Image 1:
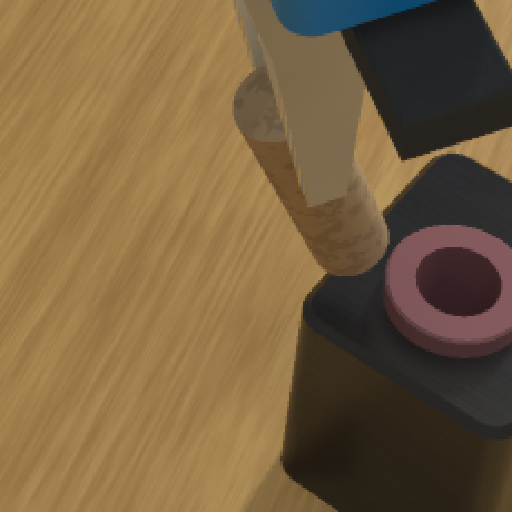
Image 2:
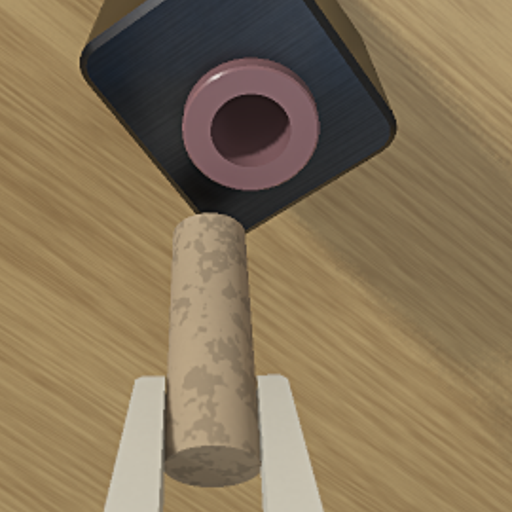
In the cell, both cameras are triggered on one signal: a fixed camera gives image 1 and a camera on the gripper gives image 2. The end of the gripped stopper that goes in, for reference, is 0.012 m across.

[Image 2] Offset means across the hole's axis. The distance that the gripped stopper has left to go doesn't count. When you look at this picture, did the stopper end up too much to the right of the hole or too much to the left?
left
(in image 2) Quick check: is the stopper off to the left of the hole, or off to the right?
It's off to the left.
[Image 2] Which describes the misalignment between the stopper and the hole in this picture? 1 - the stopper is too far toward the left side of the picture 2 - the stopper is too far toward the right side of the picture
1
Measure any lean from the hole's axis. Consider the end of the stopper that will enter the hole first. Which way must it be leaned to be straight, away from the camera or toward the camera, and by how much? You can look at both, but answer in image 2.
Away from the camera, 22°
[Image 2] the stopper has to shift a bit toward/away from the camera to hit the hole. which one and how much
toward, 15.1 mm
